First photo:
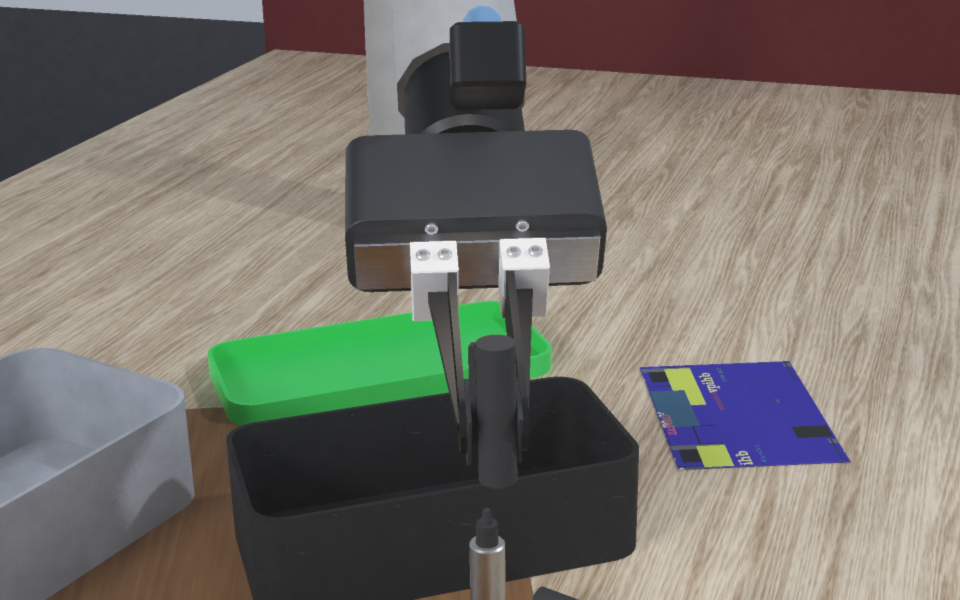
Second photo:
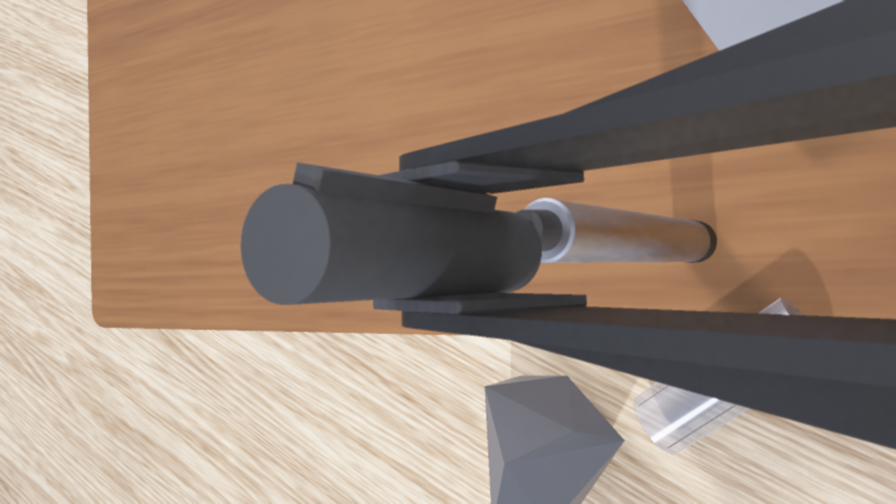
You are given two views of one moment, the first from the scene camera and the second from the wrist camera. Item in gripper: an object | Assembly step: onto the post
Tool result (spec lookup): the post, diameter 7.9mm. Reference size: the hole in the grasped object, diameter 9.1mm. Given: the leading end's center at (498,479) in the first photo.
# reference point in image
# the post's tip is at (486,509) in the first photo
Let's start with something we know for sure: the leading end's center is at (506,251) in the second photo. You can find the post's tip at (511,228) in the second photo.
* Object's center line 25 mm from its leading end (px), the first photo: (496,413)
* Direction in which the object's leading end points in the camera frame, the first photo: [0.02, 0.92, 0.39]
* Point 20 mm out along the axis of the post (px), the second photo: (449,223)
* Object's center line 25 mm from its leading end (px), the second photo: (418,248)
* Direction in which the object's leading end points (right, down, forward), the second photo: [0.53, 0.02, 0.85]
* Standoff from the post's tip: 9.3 mm
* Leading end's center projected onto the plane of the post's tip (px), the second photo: (532,252)
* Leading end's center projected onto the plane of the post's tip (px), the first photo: (498,503)

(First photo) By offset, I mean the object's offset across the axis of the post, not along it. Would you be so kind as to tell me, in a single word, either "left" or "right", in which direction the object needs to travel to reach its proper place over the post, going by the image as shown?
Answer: left

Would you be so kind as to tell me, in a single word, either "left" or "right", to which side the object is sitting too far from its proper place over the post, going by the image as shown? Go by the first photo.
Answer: right

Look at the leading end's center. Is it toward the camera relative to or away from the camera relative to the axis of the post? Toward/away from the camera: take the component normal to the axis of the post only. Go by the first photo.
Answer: Away

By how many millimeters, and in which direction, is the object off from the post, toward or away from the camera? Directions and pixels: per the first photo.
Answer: 4.2 mm away from the camera

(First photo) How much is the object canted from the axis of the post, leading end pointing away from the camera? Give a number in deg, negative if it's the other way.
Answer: 0

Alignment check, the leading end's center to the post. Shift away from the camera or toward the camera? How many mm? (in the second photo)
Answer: 4.2 mm away
